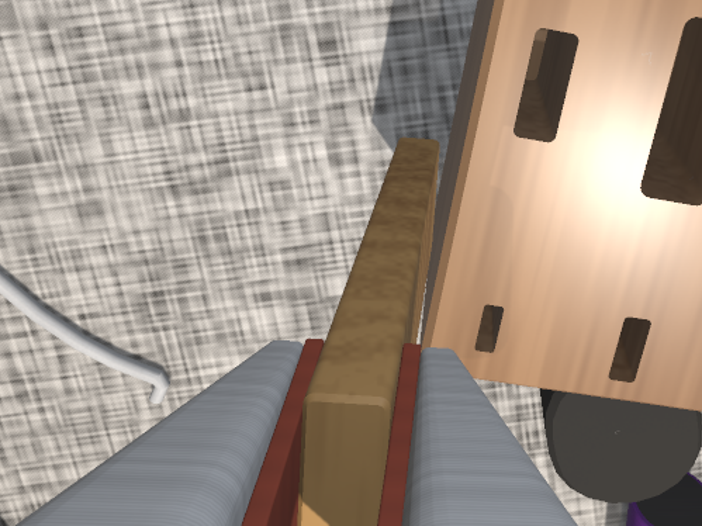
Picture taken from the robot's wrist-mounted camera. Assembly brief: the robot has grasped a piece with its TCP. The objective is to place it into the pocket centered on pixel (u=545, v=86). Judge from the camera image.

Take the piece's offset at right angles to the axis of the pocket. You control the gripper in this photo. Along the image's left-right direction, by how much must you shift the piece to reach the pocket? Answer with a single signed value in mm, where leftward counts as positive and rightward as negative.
-23.8 mm
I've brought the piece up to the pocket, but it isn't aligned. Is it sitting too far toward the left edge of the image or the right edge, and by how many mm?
The left edge, 23.8 mm
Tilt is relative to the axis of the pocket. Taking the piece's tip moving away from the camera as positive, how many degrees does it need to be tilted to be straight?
-3.2°
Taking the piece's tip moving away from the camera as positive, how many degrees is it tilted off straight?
3.2°
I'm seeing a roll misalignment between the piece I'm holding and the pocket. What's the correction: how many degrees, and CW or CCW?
6.5° CW
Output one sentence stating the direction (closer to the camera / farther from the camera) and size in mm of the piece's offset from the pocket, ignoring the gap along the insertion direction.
The piece is 16.3 mm farther from the camera.
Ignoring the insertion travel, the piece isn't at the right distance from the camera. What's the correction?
Bring it closer to the camera.
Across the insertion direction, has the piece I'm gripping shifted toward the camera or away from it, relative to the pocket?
It has shifted away from the camera.
